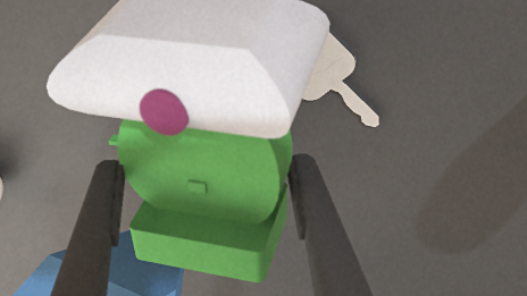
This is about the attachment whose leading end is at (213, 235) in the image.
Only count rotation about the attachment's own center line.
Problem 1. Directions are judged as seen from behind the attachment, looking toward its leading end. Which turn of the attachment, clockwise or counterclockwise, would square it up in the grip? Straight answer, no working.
counterclockwise
